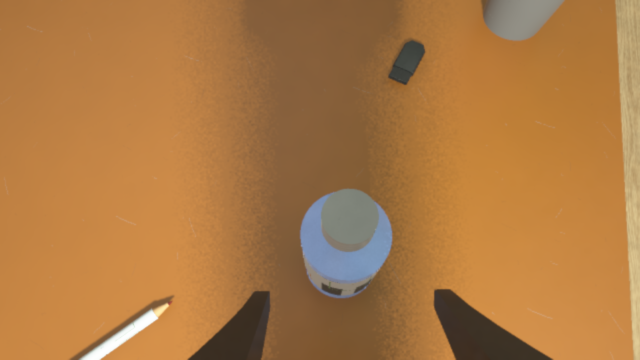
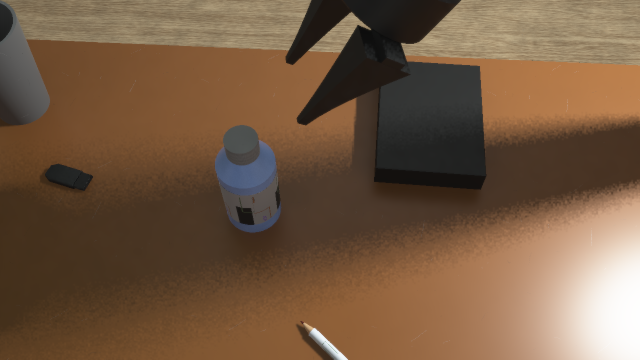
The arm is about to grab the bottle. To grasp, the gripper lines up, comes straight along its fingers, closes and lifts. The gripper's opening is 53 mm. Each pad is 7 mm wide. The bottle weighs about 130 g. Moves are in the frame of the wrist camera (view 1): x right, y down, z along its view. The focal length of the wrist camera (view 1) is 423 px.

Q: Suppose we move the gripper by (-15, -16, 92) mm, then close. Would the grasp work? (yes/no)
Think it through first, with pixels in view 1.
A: Open fingertips: (263, 220) and (361, 219)
Their height above the table: 88 mm
Way in: a finger hits the bottle at (367, 238).
Answer: no

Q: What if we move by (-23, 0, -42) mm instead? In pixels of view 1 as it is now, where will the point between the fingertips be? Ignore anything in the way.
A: (265, 351)
